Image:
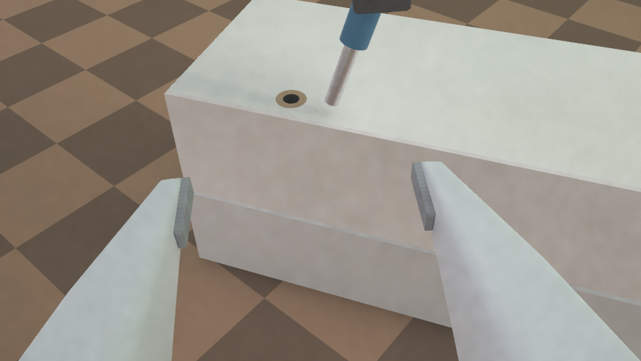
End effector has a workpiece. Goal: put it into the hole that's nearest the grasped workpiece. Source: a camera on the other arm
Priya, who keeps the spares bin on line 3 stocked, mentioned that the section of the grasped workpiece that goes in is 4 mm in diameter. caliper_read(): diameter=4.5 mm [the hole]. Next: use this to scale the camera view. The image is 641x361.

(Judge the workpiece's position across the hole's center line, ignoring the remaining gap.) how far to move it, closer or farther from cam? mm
farther, 7.0 mm
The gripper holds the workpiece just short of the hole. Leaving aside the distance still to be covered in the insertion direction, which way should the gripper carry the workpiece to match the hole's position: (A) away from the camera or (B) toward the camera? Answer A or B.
A
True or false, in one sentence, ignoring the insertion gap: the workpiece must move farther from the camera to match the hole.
True, it must move farther from the camera.
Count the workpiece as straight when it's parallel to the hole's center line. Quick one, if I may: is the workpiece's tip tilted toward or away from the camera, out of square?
Toward
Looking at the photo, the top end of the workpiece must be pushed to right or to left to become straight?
left
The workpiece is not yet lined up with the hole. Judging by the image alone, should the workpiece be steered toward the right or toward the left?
Toward the left
